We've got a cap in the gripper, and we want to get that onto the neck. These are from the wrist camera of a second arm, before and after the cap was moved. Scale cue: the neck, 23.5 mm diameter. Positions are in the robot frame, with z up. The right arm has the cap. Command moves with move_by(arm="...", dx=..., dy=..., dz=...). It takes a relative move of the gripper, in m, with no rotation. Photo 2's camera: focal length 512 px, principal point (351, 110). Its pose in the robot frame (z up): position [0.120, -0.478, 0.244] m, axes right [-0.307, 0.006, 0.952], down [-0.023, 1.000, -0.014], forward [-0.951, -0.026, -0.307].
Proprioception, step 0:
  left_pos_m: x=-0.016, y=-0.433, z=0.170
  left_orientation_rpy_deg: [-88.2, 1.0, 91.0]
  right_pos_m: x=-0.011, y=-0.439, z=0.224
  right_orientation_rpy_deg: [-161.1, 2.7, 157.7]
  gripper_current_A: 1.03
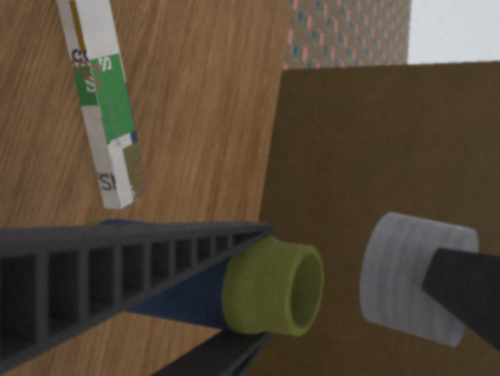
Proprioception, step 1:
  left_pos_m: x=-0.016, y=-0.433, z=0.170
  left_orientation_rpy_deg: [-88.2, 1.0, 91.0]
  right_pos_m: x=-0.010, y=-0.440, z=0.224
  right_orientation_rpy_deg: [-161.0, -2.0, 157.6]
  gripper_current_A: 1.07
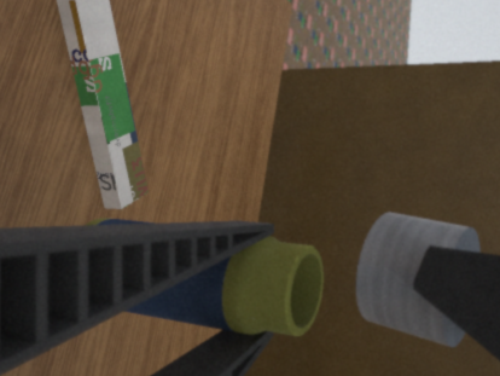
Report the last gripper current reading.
1.07 A

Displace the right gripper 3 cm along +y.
move_by(arm="right", dx=0.000, dy=0.030, dz=0.000)
